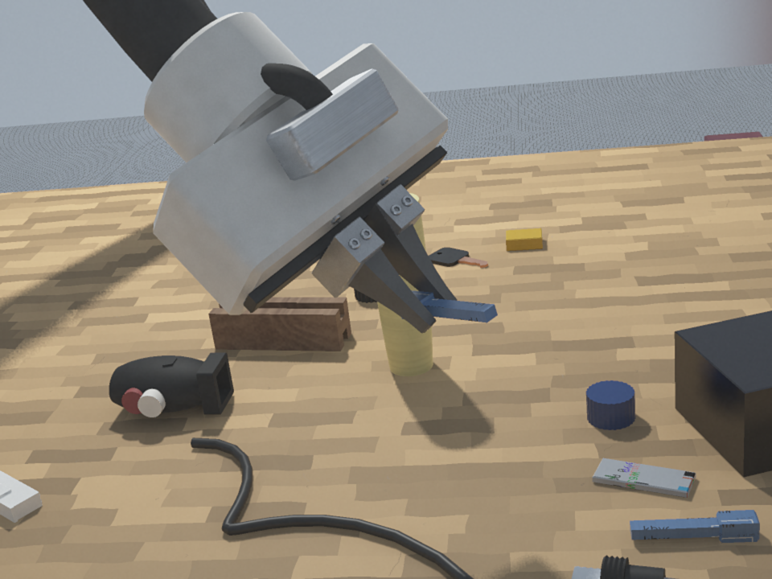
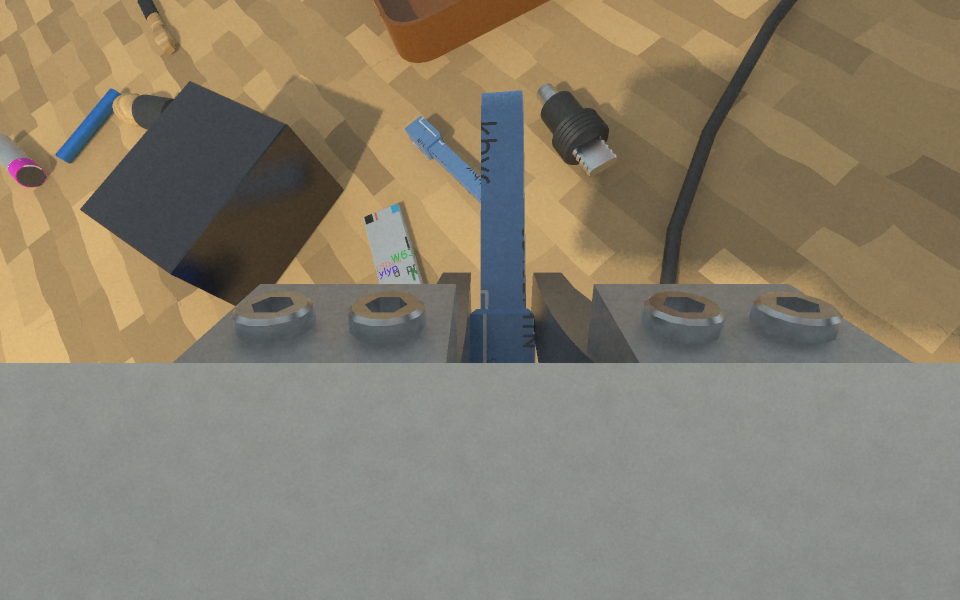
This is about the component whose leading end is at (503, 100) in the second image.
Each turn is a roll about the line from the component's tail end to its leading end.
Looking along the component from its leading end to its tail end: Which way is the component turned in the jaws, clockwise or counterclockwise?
Clockwise

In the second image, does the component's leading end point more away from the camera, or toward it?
Away
